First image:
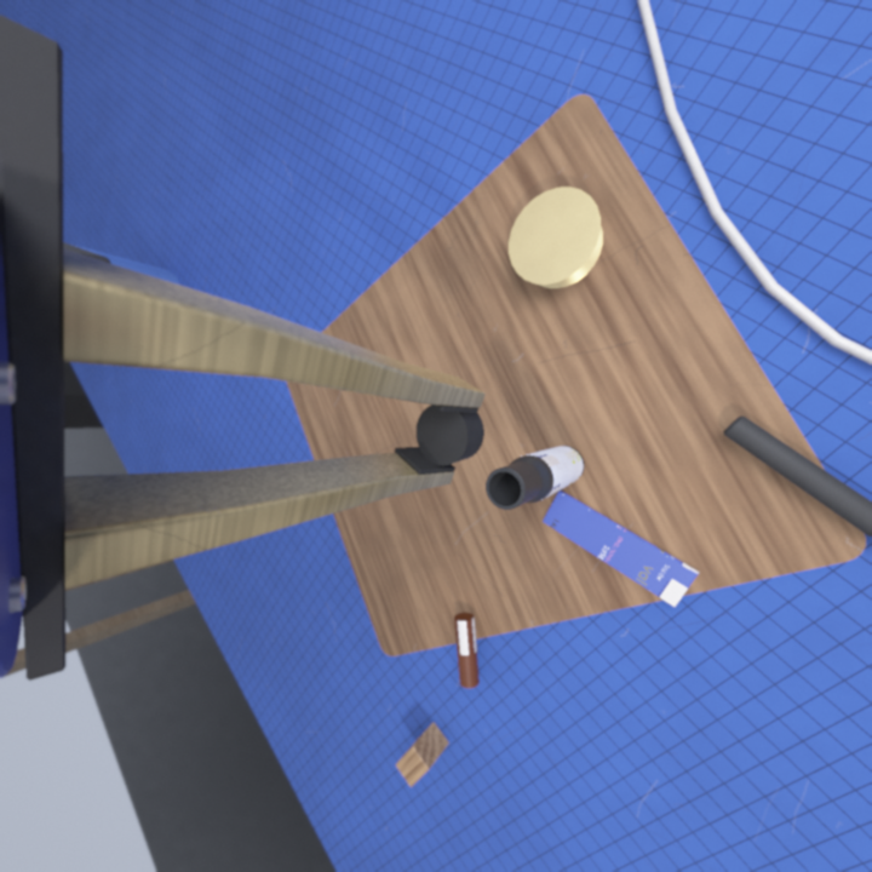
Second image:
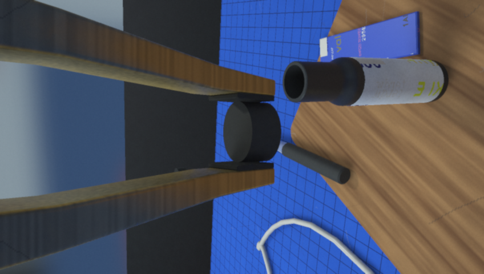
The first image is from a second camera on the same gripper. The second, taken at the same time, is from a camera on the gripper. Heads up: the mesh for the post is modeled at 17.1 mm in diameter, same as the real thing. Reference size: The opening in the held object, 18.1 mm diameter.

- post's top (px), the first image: [504, 488]
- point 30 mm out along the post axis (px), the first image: [468, 503]
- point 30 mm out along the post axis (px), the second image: [230, 82]
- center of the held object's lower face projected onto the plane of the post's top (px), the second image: [321, 127]
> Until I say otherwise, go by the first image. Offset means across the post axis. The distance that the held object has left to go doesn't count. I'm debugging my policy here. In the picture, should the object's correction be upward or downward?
Downward
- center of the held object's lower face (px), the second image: [265, 131]
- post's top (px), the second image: [293, 81]
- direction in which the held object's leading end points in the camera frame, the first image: [0.57, -0.12, 0.81]
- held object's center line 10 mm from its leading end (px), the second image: [240, 131]
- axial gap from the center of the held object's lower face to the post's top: 26 mm
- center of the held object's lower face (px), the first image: [458, 430]
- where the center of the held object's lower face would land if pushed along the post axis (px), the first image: [490, 428]
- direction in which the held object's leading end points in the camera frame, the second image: [0.87, 0.00, 0.49]
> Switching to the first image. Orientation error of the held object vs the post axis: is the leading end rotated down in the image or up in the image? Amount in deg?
up, 3 degrees
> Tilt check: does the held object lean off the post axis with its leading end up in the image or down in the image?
up
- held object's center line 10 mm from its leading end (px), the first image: [442, 434]
